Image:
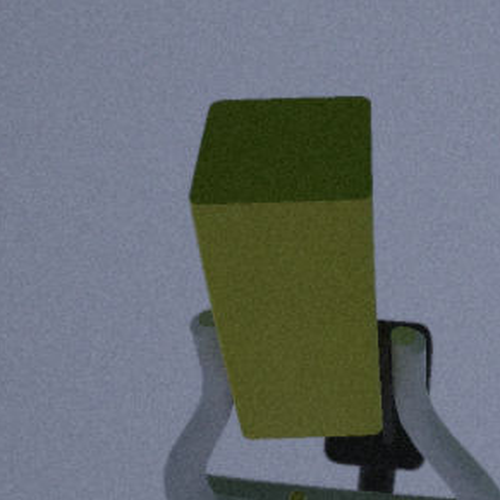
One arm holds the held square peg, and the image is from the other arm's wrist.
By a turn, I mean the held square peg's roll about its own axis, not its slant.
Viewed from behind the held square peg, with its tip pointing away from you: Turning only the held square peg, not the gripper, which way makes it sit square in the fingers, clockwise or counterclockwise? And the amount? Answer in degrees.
10 degrees counterclockwise
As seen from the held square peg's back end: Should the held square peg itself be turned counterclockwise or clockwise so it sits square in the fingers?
Counterclockwise
